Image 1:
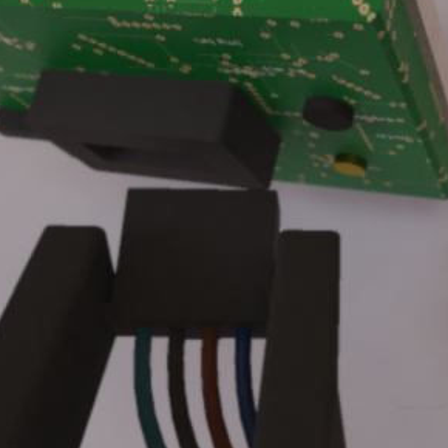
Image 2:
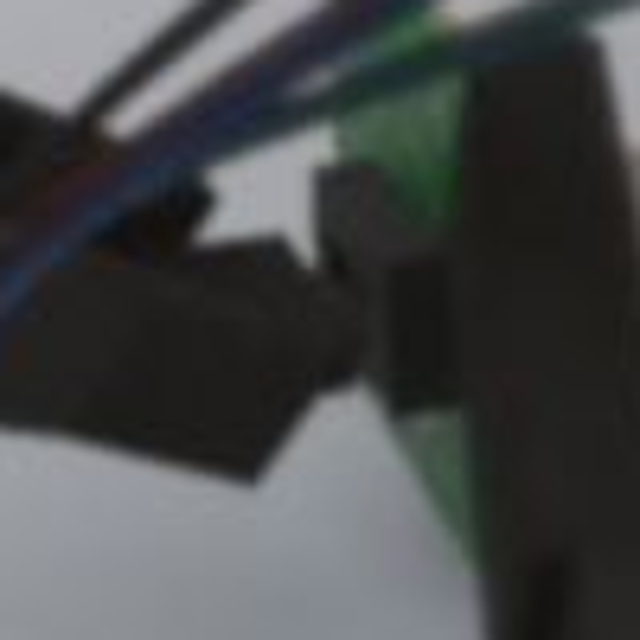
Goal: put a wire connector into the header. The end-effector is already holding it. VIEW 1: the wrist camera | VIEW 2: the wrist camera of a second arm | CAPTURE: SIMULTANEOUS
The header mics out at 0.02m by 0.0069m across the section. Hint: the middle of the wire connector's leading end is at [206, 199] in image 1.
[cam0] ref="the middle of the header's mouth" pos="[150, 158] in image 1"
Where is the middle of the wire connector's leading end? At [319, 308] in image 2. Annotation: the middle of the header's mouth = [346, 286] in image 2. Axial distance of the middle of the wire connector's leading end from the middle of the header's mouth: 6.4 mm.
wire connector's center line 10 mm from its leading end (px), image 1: [199, 267]
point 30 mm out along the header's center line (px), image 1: [92, 358]
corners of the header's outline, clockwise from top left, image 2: [322, 226], [369, 292], [372, 350], [326, 279]
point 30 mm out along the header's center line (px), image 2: [86, 326]
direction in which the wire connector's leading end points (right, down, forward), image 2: [0.90, -0.07, 0.43]
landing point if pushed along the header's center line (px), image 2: [377, 299]
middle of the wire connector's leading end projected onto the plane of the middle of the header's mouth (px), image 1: [217, 155]

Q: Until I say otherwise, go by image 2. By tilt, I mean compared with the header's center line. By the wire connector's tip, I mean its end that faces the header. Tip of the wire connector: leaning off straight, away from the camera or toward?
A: Away

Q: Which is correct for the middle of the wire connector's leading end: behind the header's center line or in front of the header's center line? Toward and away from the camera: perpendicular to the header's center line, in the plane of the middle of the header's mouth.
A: in front

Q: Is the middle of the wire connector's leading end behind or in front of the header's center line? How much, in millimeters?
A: in front, 13.4 mm

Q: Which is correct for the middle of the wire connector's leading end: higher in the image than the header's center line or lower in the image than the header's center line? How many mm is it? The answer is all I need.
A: lower, 2.0 mm

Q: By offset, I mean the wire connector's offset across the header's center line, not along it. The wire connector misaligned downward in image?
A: Yes

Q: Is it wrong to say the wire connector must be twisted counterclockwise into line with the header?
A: No
